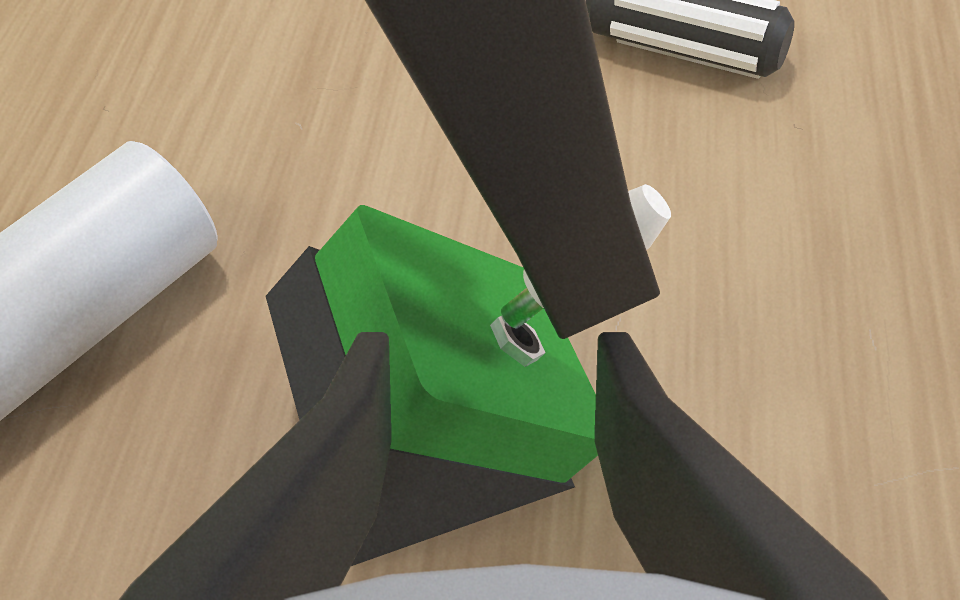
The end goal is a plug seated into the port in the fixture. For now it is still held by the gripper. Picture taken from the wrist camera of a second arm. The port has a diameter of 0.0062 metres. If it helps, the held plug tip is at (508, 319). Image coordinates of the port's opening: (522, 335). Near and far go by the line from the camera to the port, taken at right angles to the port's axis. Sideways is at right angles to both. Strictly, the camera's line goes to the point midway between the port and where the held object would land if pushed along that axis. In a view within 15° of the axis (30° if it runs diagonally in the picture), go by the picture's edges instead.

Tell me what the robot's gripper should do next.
Swing the plug's back end 4.8° up in the image and 4.1° away from the camera, pivoting on its tip. Move the plug 4.4 mm down in the image and 4.8 mm away from the camera. Then slide it straight in.
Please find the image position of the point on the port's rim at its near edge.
(517, 339)
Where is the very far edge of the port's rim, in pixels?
(526, 330)
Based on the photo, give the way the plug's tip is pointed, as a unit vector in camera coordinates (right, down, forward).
[-0.67, 0.55, 0.50]
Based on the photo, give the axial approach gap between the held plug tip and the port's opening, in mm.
2.4
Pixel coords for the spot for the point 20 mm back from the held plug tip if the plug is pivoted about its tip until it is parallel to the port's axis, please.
(573, 256)
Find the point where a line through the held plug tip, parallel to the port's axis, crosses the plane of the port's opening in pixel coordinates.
(500, 326)
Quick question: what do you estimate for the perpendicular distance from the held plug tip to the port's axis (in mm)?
6.5
